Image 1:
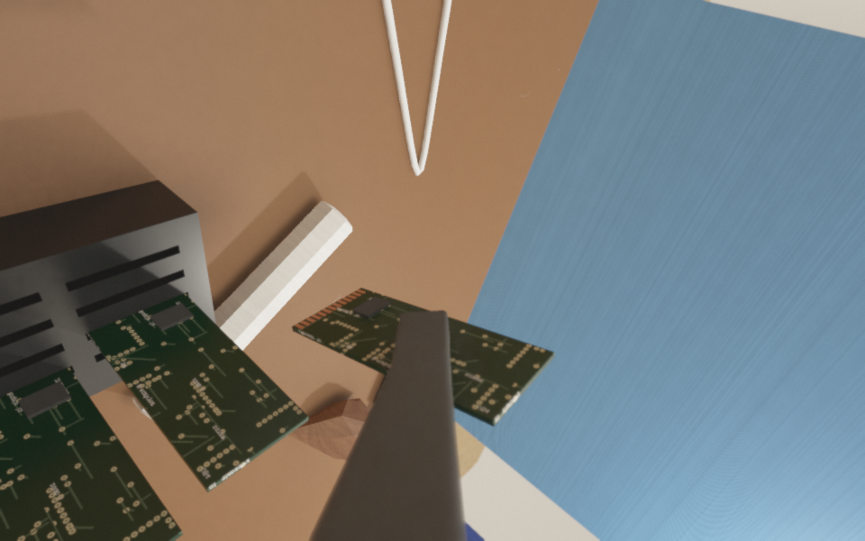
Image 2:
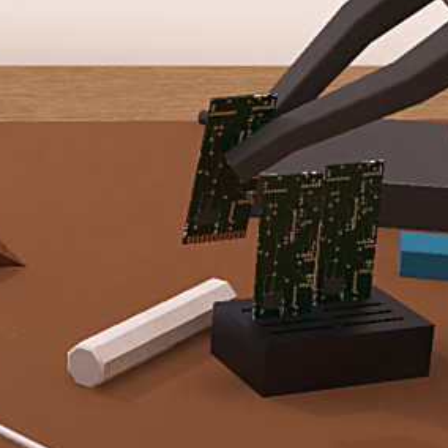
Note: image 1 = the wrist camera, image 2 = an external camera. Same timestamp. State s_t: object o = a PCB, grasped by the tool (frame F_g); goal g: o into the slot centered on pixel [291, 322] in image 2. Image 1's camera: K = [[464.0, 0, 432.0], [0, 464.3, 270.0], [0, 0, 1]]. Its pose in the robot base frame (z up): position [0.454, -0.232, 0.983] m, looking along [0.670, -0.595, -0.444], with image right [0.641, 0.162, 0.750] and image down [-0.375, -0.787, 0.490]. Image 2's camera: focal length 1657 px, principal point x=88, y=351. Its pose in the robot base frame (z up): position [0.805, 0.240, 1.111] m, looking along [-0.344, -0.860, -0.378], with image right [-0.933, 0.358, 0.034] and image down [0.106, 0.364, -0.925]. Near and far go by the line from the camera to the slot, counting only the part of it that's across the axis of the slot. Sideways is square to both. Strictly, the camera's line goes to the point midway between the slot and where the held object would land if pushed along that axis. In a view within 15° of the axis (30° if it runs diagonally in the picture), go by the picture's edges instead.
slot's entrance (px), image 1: x=134, y=291
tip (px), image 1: x=328, y=307
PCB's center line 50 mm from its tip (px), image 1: x=461, y=360
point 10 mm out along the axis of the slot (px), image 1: x=151, y=310
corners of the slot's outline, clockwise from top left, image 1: x=75, y=309, x=183, y=269, x=184, y=276, x=78, y=317
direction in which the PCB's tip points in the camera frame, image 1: [-0.78, -0.21, 0.60]
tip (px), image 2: x=213, y=240
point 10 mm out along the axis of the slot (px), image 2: x=293, y=299
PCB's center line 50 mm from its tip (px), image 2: x=236, y=135
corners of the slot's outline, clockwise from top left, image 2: x=259, y=324, x=320, y=317, x=323, y=320, x=262, y=327
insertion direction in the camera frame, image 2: [-0.03, 0.93, 0.38]
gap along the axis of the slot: 0.0392 m
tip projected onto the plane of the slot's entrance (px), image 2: x=207, y=331
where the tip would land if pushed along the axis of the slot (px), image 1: x=254, y=247
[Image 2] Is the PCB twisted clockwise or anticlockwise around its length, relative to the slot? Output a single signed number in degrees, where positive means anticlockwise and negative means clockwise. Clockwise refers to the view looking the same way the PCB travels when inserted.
0
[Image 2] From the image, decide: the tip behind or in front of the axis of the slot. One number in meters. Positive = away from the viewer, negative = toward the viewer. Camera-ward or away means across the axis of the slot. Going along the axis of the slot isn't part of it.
-0.0173
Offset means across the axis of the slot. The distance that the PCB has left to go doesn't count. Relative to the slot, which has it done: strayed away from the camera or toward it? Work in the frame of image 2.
toward
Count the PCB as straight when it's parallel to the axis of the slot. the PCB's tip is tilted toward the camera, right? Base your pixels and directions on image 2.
no
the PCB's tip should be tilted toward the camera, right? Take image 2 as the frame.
yes
